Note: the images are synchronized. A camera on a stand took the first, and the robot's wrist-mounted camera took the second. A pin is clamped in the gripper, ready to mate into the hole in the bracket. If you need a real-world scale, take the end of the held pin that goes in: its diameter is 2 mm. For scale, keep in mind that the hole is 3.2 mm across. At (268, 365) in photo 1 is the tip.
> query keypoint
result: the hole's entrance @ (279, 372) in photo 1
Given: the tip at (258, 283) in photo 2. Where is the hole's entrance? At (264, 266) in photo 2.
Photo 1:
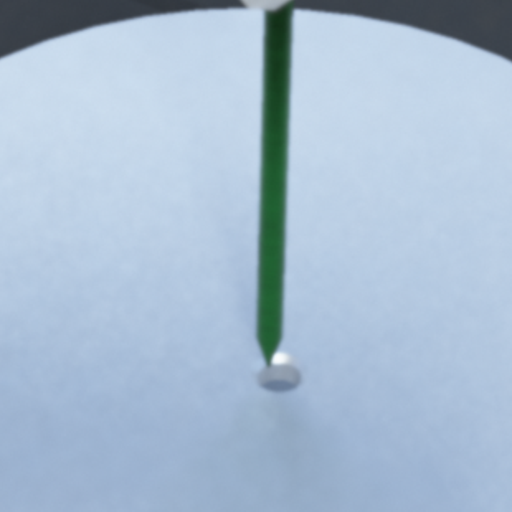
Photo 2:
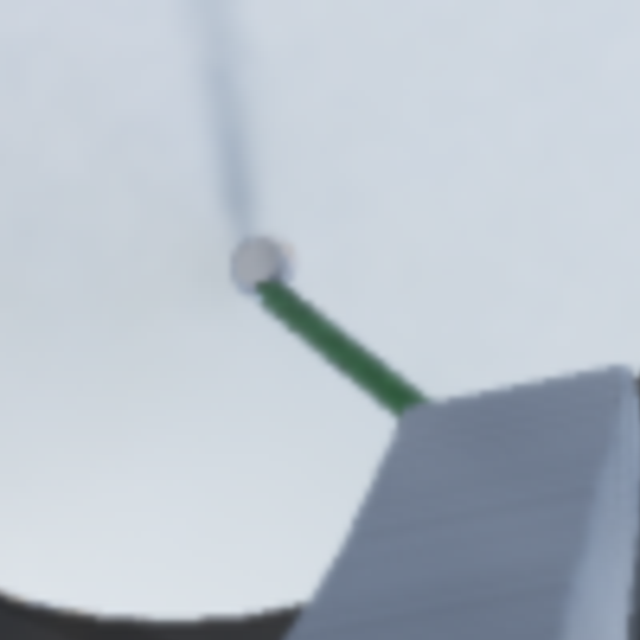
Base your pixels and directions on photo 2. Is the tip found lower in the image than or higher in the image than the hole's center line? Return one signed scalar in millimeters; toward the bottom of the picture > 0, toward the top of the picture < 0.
0.6

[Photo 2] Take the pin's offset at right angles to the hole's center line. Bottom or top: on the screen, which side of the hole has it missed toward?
bottom

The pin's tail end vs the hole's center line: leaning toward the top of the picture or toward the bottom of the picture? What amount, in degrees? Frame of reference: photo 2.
down, 1.8°

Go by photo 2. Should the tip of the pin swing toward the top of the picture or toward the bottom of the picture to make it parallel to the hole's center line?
down
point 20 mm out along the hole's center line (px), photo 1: (282, 157)
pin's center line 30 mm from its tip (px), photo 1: (277, 40)
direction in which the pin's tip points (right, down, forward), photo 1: [-0.08, 0.78, 0.62]
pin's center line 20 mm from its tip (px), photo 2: (384, 385)
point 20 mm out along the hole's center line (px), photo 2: (386, 354)
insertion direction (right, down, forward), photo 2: [-0.47, -0.31, 0.82]
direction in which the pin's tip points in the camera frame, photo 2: [-0.48, -0.34, 0.81]
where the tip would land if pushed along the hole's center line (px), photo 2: (250, 277)
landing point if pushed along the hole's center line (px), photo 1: (268, 379)

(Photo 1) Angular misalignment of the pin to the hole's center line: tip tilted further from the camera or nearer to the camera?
further
